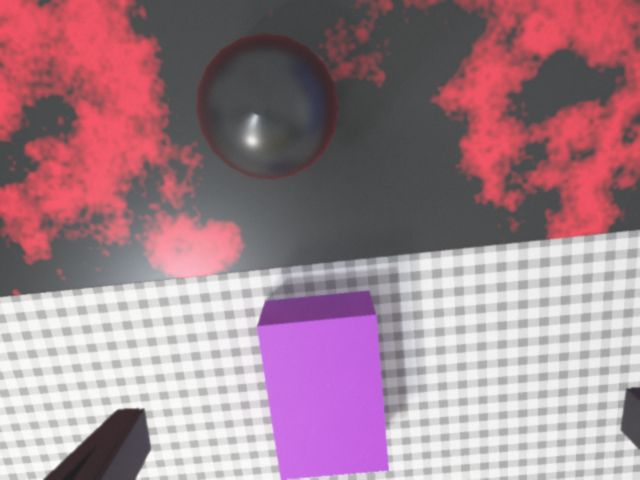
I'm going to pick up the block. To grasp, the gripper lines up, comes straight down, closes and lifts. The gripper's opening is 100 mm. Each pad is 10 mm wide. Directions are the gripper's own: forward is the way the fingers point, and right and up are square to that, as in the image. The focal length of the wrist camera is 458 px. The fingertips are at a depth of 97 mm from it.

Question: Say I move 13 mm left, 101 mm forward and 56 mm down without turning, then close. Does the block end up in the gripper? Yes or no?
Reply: Yes

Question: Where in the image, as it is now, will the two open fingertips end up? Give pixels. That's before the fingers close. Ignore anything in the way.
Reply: (218, 390) and (437, 381)

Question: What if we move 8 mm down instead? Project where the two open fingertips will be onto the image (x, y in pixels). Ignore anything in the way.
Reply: (154, 461) and (617, 443)
